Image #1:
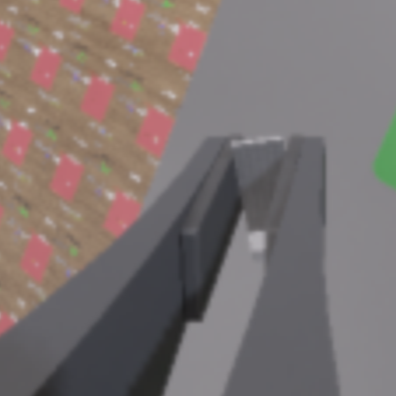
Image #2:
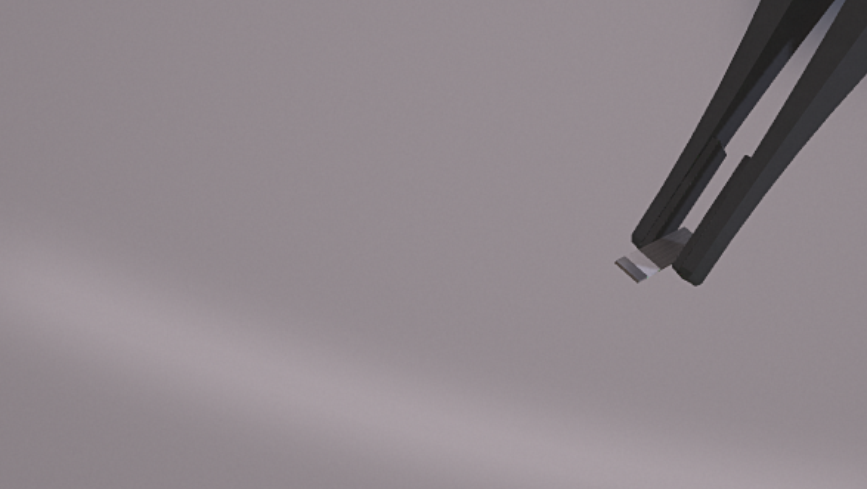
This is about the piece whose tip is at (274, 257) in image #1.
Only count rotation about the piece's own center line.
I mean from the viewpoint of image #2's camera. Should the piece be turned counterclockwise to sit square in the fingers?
Yes
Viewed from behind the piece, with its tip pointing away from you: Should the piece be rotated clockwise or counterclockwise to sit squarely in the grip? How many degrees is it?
Clockwise, 9°
